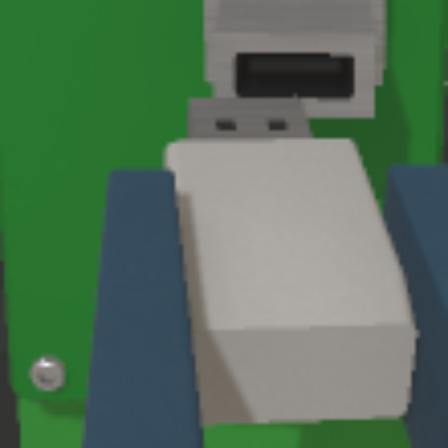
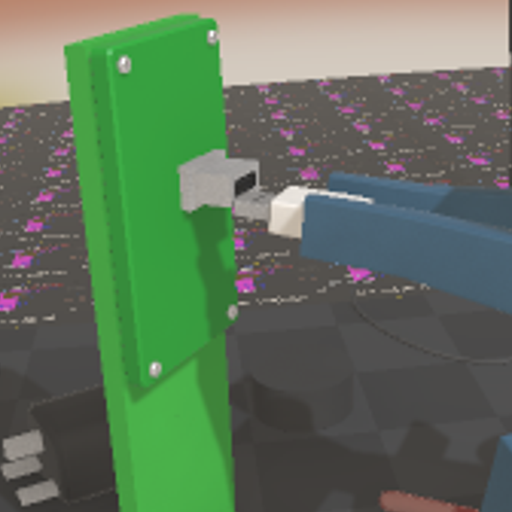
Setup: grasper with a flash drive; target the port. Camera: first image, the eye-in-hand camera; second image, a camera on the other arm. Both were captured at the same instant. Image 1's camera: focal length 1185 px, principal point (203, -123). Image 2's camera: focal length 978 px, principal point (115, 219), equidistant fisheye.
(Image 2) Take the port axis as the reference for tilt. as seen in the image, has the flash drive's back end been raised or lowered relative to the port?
it's been lowered.

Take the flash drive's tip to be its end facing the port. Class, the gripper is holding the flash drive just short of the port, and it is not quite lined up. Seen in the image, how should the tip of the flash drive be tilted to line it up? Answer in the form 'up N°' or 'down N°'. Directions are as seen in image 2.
down 2°

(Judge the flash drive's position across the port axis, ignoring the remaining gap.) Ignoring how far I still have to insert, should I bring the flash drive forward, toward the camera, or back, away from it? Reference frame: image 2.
I should bring it back.

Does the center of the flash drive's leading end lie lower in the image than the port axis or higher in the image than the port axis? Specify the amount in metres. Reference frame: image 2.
0.0056 m lower

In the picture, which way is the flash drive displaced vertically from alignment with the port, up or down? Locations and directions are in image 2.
Down

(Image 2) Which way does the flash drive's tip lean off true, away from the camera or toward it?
Toward

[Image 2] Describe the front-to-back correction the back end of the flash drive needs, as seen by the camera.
Leaning toward the camera

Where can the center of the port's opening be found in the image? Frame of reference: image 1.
(294, 75)

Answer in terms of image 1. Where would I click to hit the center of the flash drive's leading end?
(243, 114)

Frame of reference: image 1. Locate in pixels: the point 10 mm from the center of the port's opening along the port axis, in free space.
(294, 117)

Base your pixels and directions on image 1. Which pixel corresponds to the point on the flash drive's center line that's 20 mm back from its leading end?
(270, 231)

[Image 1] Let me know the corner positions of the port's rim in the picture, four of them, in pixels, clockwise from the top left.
(234, 52), (354, 54), (353, 99), (235, 97)

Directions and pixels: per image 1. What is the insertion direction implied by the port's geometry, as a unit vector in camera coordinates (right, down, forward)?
[0.07, -0.25, 0.97]

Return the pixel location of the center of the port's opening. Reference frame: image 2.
(245, 183)

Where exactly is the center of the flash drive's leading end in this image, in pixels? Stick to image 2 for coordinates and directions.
(240, 202)

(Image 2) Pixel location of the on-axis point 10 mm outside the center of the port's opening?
(274, 187)

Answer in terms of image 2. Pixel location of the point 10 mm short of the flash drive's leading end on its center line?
(272, 207)

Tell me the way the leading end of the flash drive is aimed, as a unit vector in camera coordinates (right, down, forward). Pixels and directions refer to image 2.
[-0.88, -0.16, 0.44]

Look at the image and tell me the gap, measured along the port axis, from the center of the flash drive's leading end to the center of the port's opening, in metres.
0.0013

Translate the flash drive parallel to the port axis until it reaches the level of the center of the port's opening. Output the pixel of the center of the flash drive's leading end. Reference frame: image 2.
(236, 201)

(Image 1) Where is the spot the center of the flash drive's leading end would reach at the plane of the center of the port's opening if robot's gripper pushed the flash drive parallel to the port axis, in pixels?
(244, 109)
